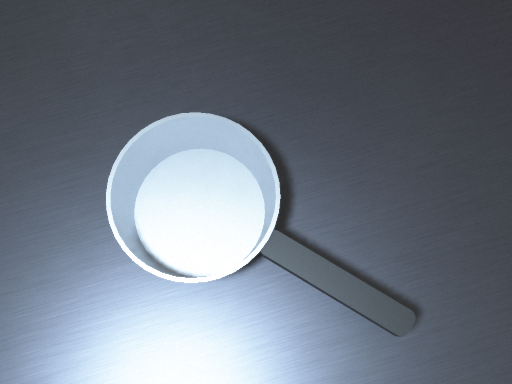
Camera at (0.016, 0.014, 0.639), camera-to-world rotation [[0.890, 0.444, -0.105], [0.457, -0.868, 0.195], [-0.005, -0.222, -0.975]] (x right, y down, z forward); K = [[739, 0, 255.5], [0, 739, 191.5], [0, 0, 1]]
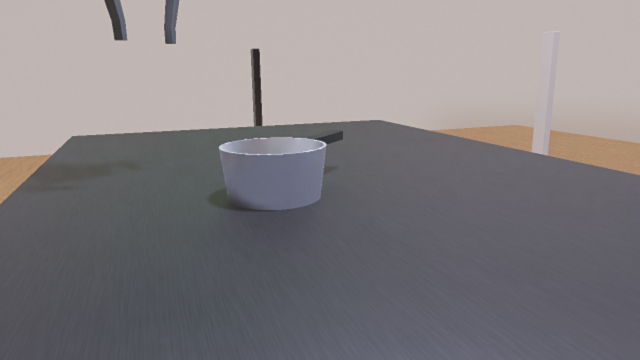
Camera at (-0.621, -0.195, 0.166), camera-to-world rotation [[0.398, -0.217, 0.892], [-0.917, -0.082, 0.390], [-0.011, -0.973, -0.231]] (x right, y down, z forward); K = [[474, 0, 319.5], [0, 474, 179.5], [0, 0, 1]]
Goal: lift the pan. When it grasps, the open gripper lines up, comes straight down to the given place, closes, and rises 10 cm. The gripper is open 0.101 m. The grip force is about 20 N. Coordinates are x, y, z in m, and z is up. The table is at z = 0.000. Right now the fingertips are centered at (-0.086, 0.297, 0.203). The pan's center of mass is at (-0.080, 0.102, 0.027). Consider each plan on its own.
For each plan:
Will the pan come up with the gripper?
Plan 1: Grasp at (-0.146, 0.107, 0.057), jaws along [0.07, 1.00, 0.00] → No
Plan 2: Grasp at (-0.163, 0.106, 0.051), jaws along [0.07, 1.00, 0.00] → No
